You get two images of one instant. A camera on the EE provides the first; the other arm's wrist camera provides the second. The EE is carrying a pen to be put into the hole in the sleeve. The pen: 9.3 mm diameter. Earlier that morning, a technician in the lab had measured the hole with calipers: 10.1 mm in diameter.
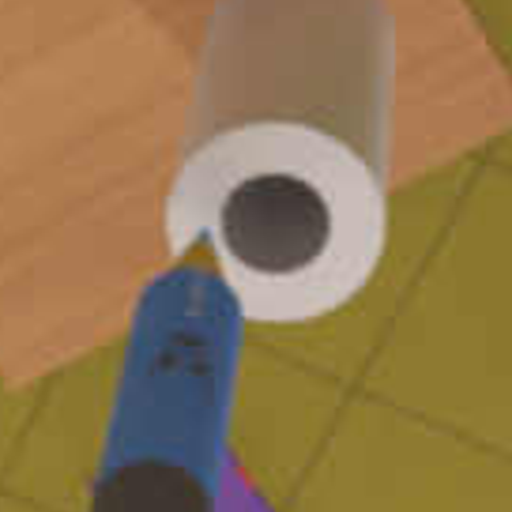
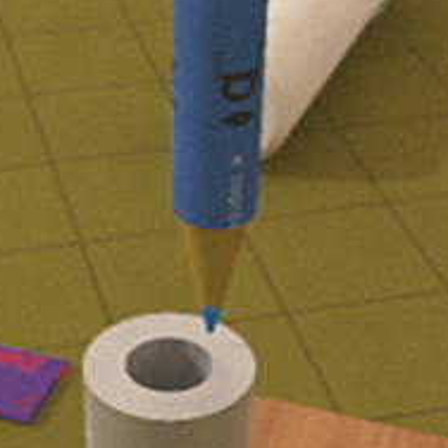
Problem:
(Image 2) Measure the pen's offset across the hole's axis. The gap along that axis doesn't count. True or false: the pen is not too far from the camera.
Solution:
False

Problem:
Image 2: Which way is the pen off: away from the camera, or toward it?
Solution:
away

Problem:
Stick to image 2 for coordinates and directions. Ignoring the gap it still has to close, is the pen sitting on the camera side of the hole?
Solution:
No

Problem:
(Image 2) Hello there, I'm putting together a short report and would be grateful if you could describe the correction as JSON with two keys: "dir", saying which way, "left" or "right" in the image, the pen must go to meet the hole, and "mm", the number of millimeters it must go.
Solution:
{"dir": "left", "mm": 5}
